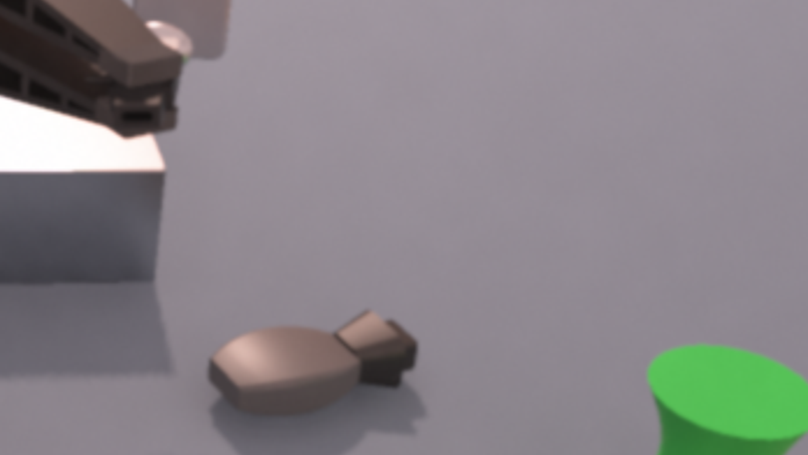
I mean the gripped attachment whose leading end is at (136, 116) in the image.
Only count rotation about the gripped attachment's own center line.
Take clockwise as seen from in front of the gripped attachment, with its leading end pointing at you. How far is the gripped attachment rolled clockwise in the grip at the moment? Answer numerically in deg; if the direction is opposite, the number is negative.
-7

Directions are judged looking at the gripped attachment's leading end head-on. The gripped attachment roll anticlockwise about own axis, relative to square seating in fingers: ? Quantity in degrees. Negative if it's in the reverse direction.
7
